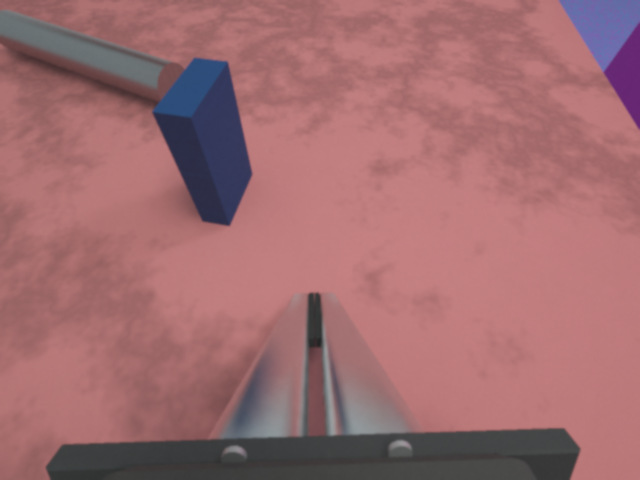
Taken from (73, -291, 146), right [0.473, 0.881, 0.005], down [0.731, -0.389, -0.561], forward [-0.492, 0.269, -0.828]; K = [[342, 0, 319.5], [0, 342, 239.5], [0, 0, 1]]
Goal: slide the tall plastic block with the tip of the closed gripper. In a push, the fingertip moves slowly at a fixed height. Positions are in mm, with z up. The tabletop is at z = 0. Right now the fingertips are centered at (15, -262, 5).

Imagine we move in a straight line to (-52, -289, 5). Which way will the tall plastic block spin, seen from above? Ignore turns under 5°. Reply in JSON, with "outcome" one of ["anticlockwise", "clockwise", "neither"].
{"outcome": "clockwise"}

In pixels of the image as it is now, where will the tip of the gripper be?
(209, 214)
